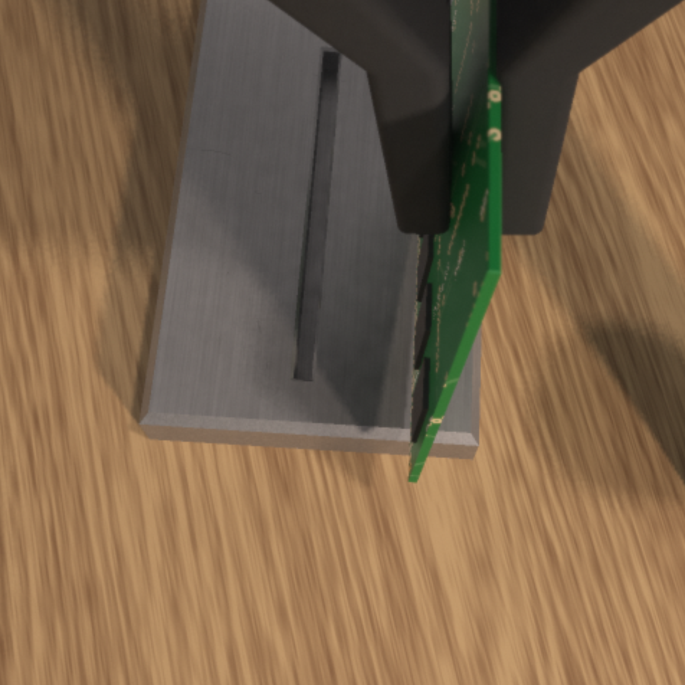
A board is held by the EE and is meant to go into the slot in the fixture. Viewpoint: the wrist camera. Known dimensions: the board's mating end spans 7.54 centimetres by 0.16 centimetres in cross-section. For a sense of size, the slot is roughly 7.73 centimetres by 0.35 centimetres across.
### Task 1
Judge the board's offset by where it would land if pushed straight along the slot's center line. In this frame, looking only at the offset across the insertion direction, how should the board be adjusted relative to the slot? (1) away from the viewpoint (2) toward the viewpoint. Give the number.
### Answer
1
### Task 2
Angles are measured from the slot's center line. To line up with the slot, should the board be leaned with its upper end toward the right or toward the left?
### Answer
Its upper end should be leaned toward the left.
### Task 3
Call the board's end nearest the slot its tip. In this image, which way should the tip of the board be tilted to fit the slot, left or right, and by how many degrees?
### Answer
Right, 4 degrees
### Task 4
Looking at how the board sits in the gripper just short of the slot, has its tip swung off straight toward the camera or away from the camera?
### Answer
Its tip has swung 4° toward the camera.
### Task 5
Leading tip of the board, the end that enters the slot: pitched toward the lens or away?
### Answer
Toward the lens
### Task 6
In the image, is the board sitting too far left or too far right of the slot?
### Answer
Right
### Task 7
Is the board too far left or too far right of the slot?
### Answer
right
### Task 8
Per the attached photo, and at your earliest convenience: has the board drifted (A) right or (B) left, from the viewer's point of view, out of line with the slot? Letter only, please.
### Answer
A
